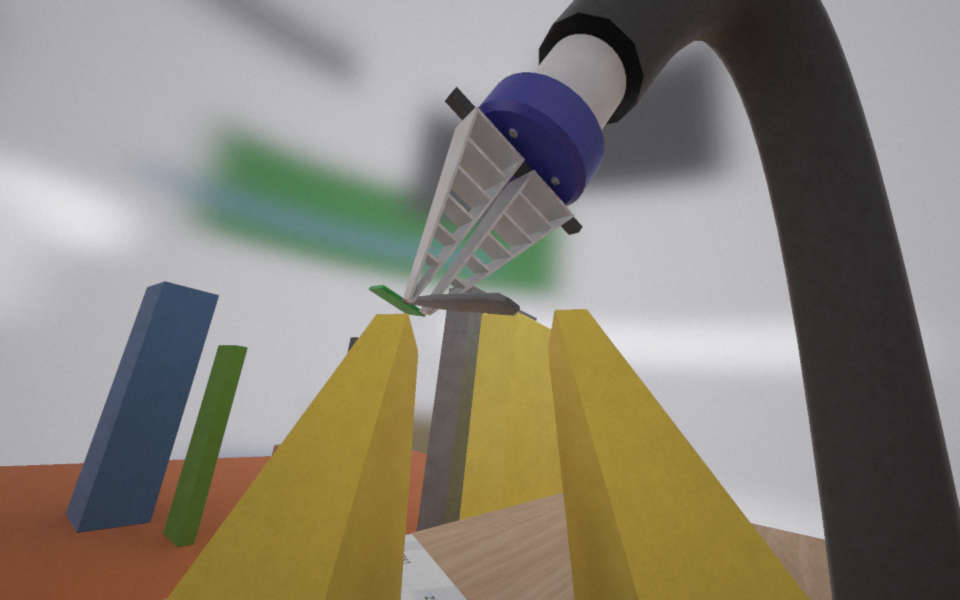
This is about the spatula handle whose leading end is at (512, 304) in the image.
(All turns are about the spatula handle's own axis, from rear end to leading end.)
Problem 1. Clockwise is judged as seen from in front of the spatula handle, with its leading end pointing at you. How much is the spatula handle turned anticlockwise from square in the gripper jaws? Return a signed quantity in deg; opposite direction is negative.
4
